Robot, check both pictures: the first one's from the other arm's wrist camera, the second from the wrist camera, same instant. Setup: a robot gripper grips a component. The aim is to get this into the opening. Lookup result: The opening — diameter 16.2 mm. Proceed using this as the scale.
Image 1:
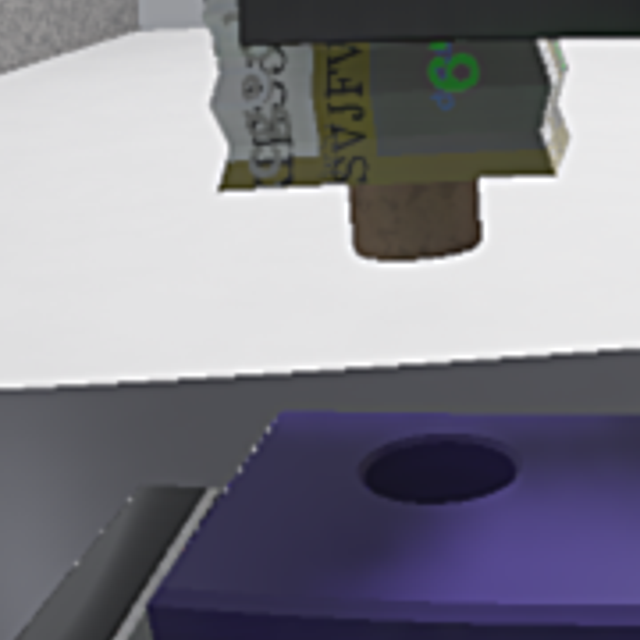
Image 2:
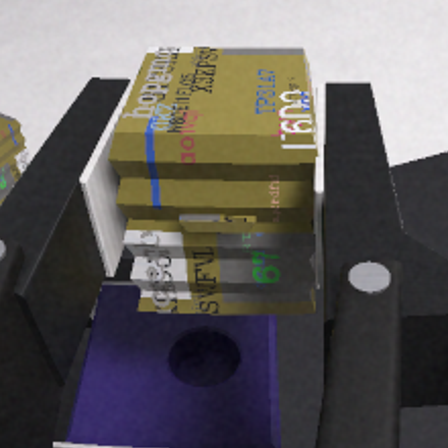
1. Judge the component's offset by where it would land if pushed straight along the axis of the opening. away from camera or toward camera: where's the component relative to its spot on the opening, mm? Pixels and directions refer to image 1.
away from camera, 9 mm
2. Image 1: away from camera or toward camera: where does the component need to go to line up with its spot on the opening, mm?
toward camera, 9 mm
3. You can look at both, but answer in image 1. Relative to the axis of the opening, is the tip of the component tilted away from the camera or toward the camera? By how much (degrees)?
2° toward
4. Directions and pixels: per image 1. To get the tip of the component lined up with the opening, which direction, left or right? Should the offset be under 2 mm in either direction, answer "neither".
neither
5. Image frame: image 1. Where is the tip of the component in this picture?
(417, 248)
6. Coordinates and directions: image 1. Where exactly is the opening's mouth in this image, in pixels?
(439, 466)
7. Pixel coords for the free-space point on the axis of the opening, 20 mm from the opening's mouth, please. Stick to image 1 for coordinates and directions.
(429, 283)
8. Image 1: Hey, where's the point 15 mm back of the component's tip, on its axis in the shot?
(408, 107)
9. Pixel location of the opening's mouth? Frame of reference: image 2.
(203, 355)
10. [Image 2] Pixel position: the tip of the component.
(232, 285)
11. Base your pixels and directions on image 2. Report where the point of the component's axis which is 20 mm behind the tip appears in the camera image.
(226, 211)
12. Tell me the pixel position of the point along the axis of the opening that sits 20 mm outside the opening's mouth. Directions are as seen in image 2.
(191, 299)
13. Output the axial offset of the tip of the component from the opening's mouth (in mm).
21
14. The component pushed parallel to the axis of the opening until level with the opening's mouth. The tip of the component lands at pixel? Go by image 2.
(241, 346)
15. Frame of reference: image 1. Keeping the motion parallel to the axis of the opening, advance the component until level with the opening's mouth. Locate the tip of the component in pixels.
(428, 434)
